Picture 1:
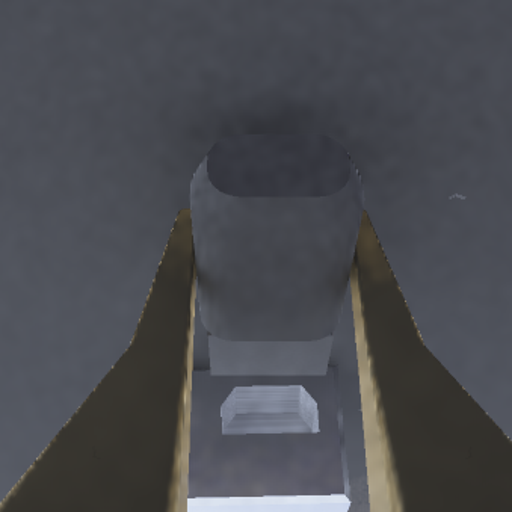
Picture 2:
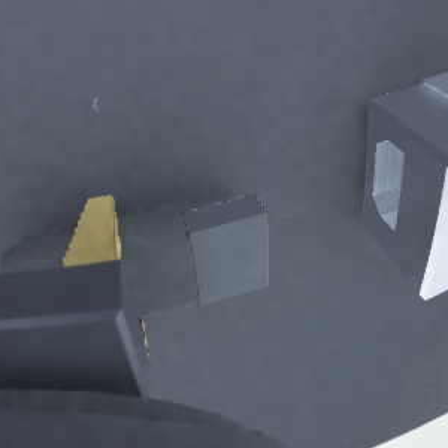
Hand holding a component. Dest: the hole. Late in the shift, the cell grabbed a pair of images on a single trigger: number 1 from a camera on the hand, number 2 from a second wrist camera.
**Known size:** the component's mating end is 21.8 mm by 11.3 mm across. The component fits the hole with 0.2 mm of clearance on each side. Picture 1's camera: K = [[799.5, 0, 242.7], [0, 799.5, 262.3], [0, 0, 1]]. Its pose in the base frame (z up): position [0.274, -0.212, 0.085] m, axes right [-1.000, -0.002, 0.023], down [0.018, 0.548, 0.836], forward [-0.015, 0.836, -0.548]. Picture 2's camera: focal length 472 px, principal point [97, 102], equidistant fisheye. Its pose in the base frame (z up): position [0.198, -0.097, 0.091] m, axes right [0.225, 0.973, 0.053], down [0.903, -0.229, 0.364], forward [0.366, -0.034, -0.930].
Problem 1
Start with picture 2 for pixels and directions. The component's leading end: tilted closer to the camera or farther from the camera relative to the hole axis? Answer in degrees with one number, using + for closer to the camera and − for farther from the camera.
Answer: 0
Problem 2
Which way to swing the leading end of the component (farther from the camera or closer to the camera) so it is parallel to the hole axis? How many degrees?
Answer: 0°
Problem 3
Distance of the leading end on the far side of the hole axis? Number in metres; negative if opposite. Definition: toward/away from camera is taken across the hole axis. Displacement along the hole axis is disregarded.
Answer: -0.0007
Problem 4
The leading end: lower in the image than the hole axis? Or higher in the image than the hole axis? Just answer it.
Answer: Lower
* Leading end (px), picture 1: [267, 349]
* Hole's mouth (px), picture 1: [269, 409]
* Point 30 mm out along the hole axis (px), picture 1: [273, 350]
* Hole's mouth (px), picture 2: [387, 182]
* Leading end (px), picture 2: [259, 235]
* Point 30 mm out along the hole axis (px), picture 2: [275, 218]
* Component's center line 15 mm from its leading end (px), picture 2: [194, 253]
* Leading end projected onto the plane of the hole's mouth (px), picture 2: [391, 192]
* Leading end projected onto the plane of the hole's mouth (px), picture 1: [263, 418]
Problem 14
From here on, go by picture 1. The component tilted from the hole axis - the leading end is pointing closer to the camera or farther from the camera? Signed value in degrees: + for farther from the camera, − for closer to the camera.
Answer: 0
